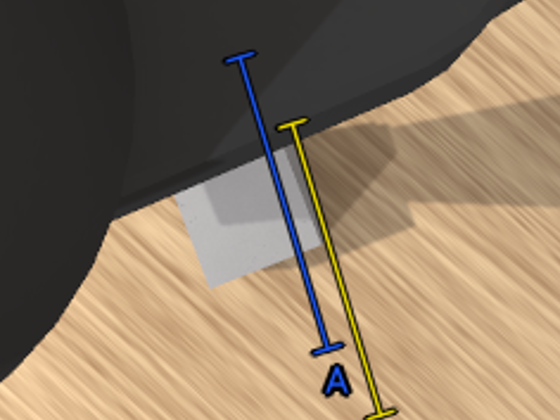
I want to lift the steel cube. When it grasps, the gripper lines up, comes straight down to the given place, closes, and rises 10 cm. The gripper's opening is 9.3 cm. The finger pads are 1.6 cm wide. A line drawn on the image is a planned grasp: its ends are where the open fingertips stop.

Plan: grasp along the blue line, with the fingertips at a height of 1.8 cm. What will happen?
It's held firmly, and lifts cleanly.
